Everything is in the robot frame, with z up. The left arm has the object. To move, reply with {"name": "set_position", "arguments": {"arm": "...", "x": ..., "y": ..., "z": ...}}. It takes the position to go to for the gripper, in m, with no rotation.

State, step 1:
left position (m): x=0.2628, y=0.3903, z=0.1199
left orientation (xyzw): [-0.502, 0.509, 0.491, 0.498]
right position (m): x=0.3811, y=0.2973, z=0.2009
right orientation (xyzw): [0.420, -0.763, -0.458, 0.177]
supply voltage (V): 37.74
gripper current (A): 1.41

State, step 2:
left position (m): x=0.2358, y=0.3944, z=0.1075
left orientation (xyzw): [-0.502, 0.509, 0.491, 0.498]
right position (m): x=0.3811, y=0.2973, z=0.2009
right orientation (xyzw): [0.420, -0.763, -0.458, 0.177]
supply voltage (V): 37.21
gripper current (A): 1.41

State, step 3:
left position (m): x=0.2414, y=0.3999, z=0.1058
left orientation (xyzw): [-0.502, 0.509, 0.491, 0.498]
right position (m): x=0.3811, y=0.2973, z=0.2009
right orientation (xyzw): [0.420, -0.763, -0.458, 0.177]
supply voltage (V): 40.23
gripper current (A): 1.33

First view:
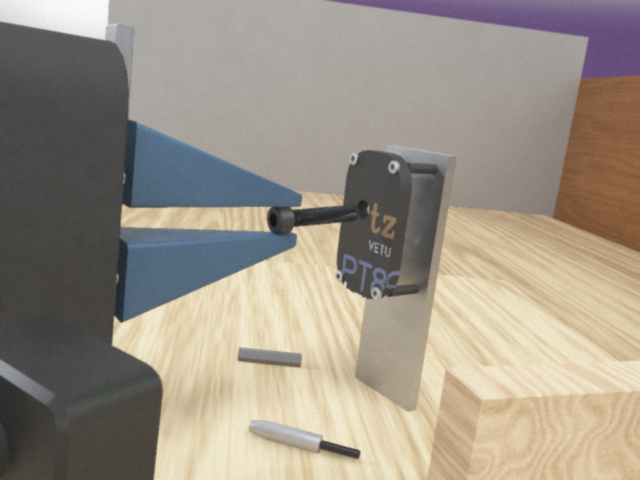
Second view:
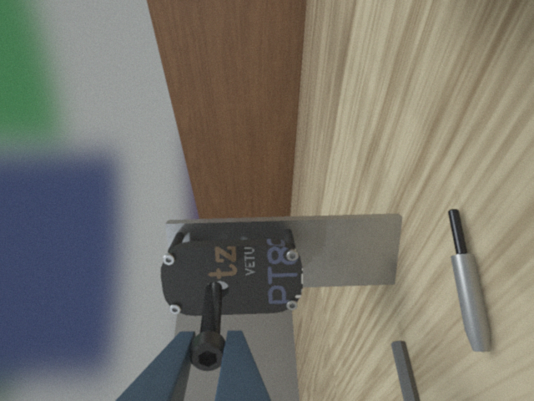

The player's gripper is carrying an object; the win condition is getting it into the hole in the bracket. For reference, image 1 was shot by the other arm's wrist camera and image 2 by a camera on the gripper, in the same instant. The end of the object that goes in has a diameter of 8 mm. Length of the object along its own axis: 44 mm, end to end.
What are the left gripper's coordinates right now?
x=0.2414, y=0.3999, z=0.1058
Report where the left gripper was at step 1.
x=0.2628, y=0.3903, z=0.1199
